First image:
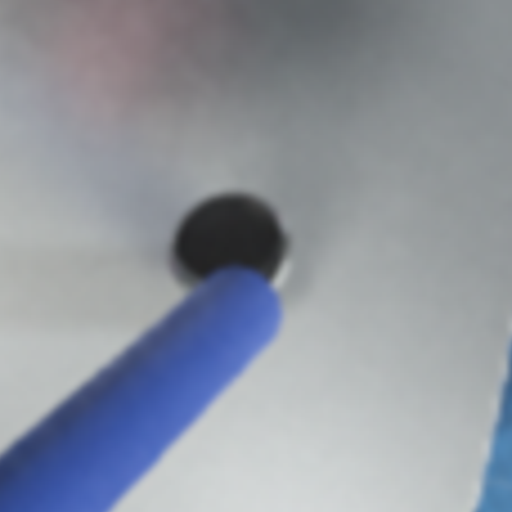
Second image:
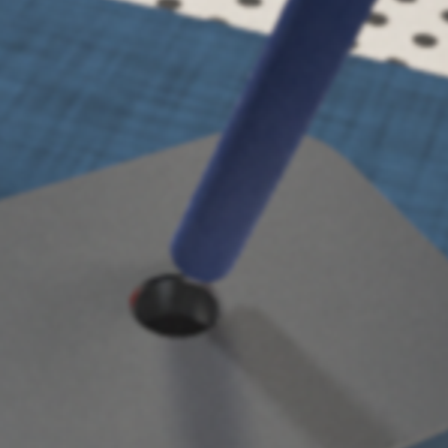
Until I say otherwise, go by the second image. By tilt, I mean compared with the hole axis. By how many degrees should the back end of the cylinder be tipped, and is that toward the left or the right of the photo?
12°, toward the left.
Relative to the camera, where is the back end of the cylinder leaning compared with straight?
Toward the camera
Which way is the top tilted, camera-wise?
Toward the camera.
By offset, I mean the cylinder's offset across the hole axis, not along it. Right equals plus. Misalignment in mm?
2.6 mm
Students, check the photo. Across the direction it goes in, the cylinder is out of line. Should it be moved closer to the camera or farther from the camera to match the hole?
Closer
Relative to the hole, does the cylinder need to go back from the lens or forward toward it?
Forward toward the lens, 2.5 mm.
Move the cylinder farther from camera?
No
